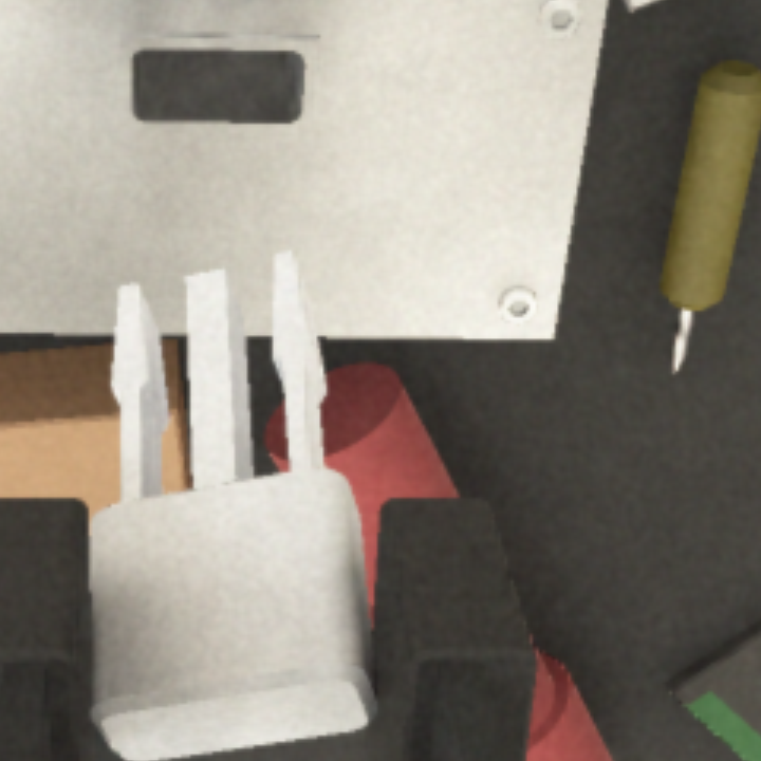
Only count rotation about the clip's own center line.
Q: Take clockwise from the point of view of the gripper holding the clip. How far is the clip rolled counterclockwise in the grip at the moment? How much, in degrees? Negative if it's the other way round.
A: 16

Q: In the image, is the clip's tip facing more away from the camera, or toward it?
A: away

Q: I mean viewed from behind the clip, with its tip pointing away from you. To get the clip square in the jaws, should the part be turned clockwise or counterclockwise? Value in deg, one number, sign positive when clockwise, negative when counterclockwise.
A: 16
